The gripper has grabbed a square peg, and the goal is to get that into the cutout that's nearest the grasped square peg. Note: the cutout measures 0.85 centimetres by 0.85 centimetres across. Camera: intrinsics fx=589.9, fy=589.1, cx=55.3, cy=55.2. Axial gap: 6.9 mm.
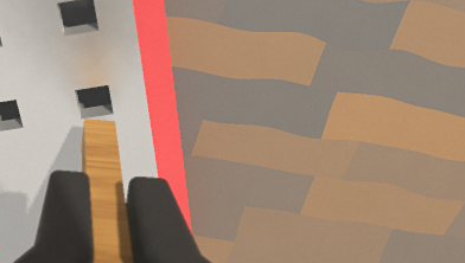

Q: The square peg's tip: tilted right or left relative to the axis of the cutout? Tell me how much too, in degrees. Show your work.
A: Tip at (98, 131)
30 mm back along its center line: (104, 215)
If it were straight, that would be at (104, 215)
The difference has a component of 0.2 px left
At about 5.08 px/mm, that's 0.2 / 5.08 = 0.0 mm
Its tail end leans asin(0.0 / 30) = 0° that way
=> 0°
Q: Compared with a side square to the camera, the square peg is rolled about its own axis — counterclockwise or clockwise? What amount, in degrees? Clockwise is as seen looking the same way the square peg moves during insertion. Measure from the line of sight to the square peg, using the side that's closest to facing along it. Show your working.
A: Across its tip, its midline runs from (84, 130) to (111, 132)
Square to the camera, that would run from (84, 132) to (111, 131)
So it's rolled about 10° clockwise
=> clockwise, 10°
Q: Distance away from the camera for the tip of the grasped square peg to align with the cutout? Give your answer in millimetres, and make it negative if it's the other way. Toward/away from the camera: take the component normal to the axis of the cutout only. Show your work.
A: Tip at (98, 131), cutout at (94, 102)
Gap along the axis ≈ 6.9 mm
Pushed straight in, it lands at (96, 117)
Its miss has a component of 14.9 px away from the camera
Scale that way ≈ 3.42 px/mm
Offset = 14.9 / 3.42 = 4.4 mm
=> -4.4
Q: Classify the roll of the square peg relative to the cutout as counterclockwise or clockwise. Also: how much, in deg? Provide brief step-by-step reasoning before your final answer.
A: Across its tip, its midline runs from (84, 130) to (111, 132)
Matched to the cutout, that would run from (84, 133) to (111, 129)
So it's rolled about 15° clockwise
=> clockwise, 15°
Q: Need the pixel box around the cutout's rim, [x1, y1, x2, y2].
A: [74, 84, 113, 119]
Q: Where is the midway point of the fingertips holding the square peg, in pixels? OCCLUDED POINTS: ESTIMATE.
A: (105, 214)
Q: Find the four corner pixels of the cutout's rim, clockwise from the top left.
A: (74, 90), (108, 84), (113, 114), (80, 119)
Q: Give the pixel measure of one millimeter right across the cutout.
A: 4.0
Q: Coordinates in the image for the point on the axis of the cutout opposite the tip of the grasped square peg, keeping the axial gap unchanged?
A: (95, 116)
